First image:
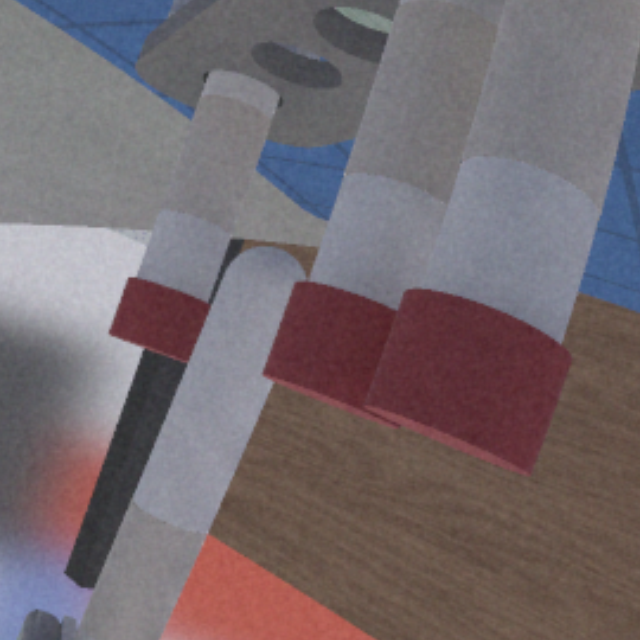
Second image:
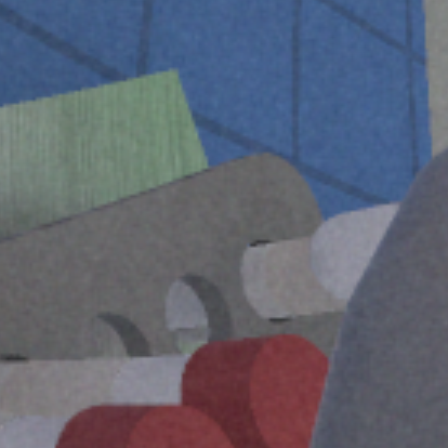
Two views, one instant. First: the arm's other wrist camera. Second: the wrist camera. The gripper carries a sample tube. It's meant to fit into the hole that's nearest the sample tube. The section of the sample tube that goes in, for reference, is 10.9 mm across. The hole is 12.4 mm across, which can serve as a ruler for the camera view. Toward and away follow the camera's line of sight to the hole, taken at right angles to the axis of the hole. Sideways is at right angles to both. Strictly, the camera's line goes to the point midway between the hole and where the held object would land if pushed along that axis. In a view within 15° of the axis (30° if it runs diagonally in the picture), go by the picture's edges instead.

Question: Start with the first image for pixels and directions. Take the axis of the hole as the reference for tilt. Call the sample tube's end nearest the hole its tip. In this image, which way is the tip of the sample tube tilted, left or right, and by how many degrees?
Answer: Right, 3 degrees

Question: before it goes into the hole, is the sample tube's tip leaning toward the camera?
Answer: yes

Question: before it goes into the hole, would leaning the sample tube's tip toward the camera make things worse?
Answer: yes

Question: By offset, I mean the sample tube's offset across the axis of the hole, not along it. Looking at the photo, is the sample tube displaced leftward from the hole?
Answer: No

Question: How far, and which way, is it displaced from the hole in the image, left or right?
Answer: 6 mm right
